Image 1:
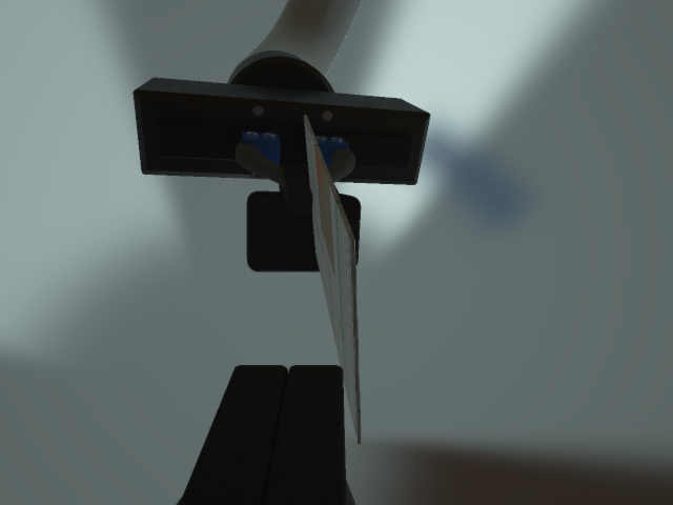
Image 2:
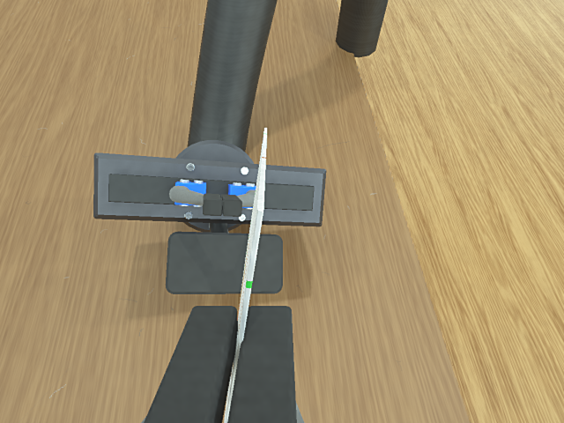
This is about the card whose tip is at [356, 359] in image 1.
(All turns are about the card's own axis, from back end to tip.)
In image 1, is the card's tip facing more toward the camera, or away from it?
Toward

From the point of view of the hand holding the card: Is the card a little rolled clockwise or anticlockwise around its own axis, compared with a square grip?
Clockwise

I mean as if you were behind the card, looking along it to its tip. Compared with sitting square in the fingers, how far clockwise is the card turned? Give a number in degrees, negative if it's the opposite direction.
9

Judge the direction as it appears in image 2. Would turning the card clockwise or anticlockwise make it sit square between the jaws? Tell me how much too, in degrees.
Anticlockwise, 9°

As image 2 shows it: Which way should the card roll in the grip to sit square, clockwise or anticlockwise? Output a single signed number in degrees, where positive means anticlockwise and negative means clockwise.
9
